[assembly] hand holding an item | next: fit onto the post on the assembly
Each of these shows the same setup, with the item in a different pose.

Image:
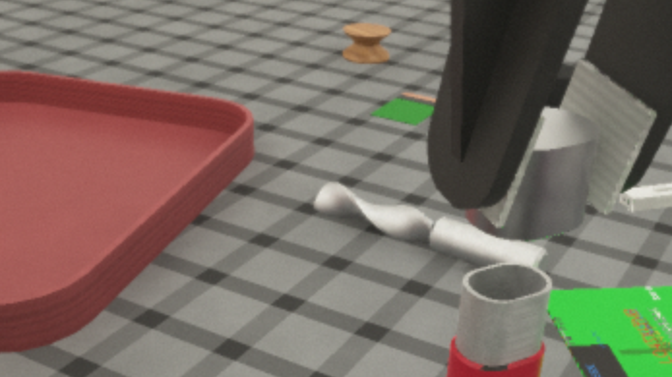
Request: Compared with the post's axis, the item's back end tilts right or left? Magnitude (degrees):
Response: Left, 0.2°
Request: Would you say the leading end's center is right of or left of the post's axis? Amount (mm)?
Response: Right, 1.2 mm
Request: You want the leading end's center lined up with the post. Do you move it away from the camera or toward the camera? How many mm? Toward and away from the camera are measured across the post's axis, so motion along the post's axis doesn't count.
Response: Toward, 1.3 mm
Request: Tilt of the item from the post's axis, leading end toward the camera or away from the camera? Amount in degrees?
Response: Away, 0.6°
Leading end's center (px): (523, 215)
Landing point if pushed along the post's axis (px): (514, 279)
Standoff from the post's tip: 13.4 mm

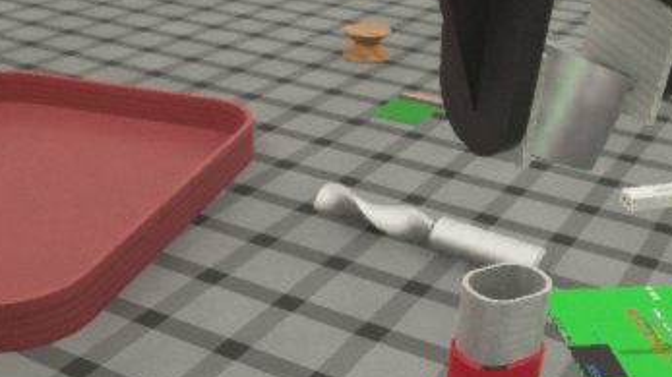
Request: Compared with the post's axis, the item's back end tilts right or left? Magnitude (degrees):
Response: Right, 16.6°
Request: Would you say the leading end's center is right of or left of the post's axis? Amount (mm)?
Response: Right, 1.5 mm
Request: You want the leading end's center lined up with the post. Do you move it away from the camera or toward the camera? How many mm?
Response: Toward, 2.5 mm
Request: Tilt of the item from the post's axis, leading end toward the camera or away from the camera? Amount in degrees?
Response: Toward, 12.2°
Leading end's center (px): (536, 147)
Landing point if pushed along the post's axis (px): (516, 276)
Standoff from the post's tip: 26.1 mm

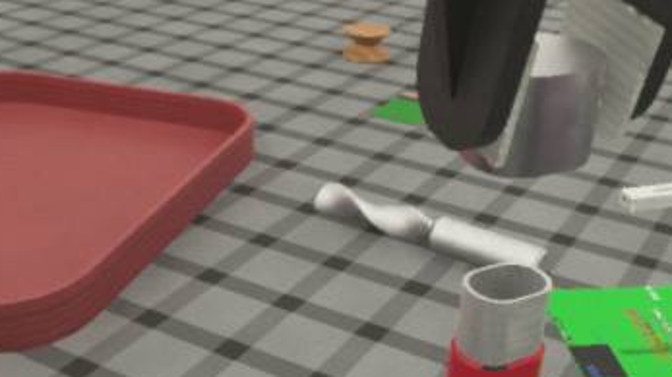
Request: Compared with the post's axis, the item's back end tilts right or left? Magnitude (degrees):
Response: Left, 0.1°
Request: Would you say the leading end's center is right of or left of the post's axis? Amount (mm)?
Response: Left, 0.5 mm
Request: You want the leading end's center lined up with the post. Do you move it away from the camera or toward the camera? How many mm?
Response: Away, 5.2 mm
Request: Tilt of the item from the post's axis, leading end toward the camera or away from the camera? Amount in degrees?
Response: Away, 3.2°
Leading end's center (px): (523, 153)
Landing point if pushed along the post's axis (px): (502, 295)
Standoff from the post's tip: 27.9 mm

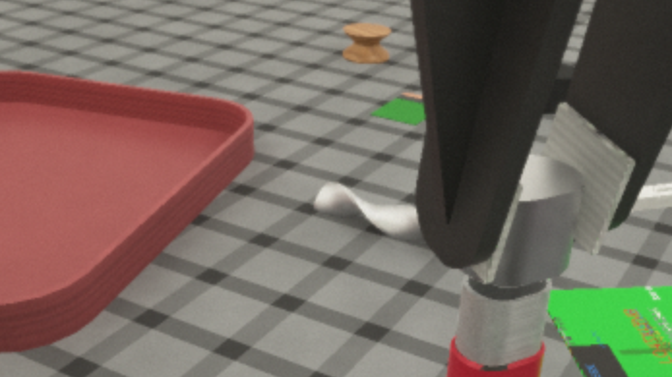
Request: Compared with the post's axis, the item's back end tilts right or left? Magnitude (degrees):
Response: 0.0°
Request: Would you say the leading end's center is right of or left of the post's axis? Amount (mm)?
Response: 0.0 mm
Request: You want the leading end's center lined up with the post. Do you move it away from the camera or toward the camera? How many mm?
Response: 0.0 mm
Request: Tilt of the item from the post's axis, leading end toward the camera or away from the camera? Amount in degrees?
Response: 0.0°
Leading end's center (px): (510, 260)
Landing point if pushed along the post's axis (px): (507, 281)
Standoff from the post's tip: 4.6 mm

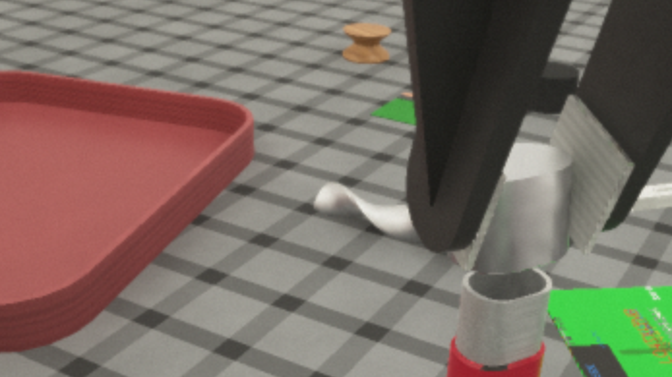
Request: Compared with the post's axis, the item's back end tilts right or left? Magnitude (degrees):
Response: Left, 6.9°
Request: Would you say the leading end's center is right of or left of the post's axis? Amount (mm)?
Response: Left, 0.8 mm
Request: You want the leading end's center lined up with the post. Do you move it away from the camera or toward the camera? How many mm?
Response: Away, 2.5 mm
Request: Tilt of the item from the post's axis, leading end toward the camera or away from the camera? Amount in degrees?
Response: Toward, 3.2°
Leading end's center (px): (507, 250)
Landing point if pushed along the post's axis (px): (502, 287)
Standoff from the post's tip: 7.9 mm

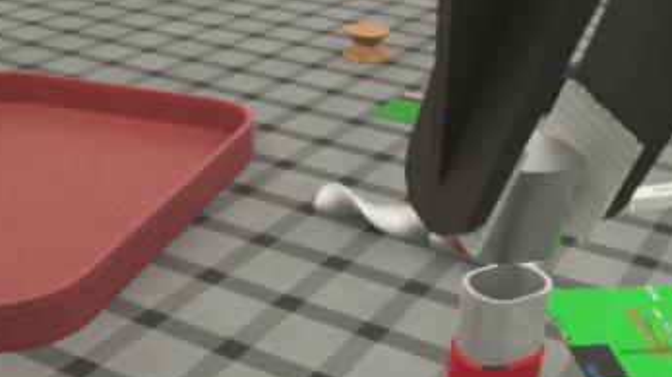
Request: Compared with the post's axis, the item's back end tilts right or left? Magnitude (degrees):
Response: Right, 7.6°
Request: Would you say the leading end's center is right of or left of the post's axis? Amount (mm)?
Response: Left, 3.1 mm
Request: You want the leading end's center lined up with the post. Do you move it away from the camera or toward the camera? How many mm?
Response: Away, 8.1 mm
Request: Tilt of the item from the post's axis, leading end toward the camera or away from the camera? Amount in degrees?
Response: Toward, 2.4°
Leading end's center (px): (496, 239)
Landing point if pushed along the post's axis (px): (487, 301)
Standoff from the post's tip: 12.8 mm

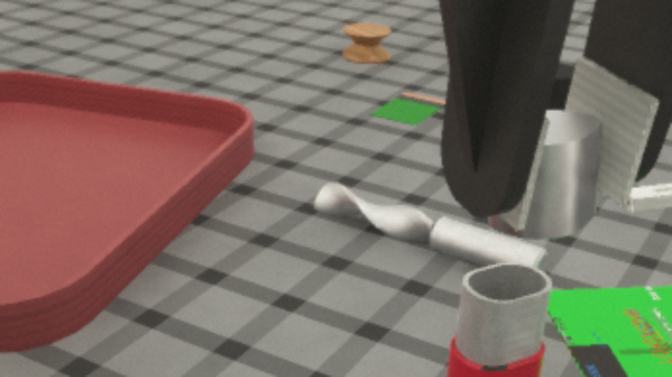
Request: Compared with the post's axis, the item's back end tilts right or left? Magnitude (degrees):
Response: Left, 7.0°
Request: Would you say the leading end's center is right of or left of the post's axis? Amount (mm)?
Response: Right, 4.4 mm
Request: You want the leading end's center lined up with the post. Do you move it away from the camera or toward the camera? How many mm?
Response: Toward, 3.8 mm
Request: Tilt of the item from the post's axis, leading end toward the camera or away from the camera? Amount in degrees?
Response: Toward, 4.2°
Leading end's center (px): (542, 217)
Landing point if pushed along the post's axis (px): (532, 275)
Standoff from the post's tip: 12.4 mm

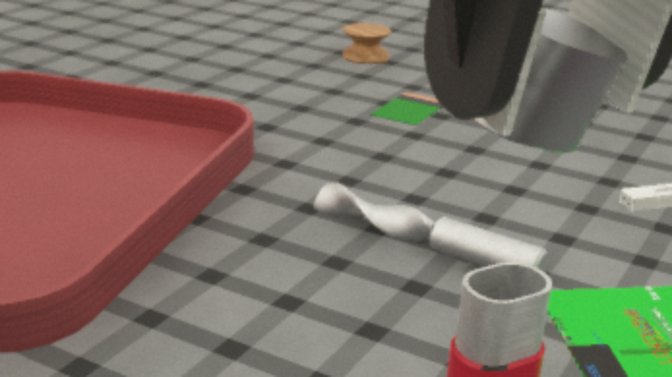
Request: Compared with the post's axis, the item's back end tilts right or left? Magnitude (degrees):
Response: Right, 19.0°
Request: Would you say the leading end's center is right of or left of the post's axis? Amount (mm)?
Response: Left, 2.3 mm
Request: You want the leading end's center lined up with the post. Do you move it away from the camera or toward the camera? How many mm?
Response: Away, 1.8 mm
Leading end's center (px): (517, 123)
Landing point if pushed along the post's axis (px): (494, 285)
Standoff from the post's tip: 31.7 mm
